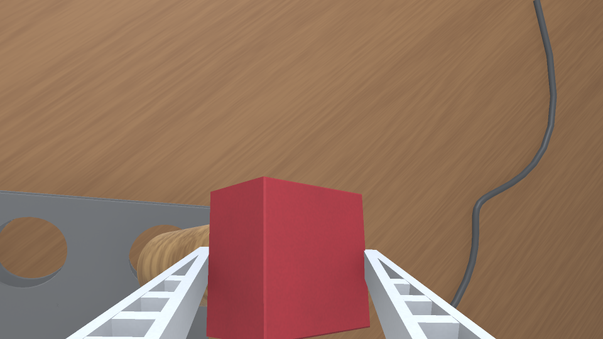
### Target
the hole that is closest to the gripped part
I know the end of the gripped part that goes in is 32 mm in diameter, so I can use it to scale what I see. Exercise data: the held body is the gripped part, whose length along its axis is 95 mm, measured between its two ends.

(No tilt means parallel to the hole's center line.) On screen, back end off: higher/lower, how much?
Higher, 11°
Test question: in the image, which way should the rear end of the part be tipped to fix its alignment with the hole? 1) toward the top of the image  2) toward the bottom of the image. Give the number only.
2
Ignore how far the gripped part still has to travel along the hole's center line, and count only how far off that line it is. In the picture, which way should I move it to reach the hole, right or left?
left
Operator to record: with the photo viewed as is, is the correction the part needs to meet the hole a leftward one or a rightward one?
Leftward
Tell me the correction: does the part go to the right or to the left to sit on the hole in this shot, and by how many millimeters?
To the left, 1 millimeter
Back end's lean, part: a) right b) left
a
